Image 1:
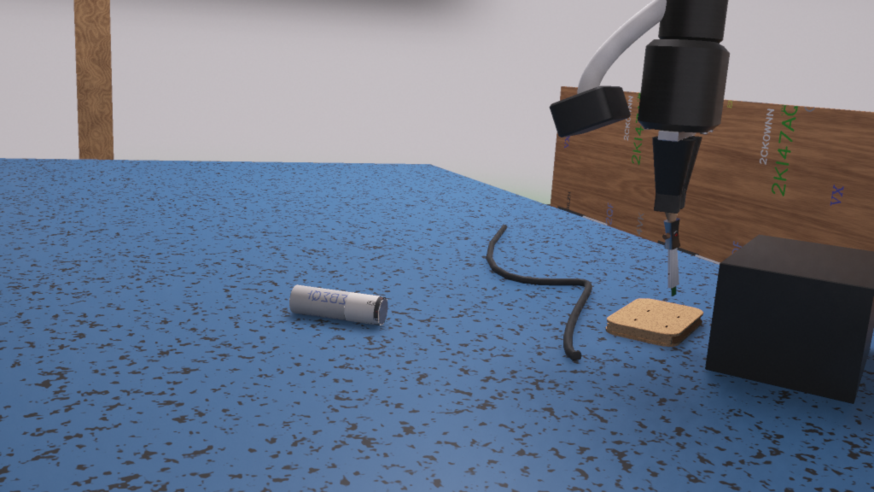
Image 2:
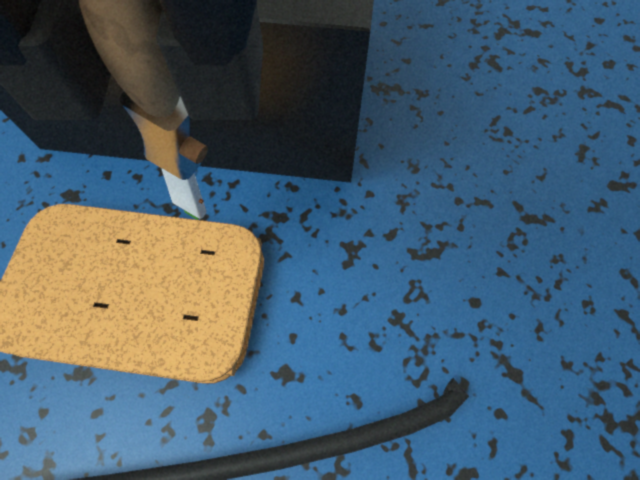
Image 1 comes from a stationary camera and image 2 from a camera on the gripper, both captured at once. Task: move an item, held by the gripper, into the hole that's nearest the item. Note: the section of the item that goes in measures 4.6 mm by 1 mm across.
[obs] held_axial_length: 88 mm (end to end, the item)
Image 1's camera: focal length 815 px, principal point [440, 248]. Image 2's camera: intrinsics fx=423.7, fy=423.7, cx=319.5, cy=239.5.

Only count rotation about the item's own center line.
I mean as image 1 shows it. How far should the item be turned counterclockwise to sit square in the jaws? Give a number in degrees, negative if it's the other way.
+29
